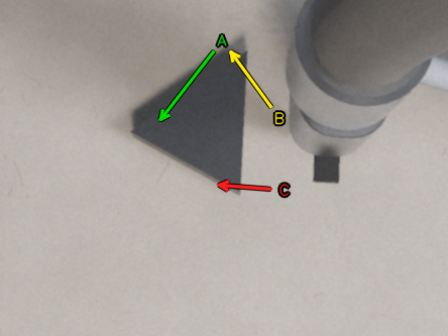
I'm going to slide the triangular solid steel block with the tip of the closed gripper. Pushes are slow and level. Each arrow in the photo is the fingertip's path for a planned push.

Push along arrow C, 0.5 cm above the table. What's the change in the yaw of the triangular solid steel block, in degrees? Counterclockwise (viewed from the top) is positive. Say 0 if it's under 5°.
-17
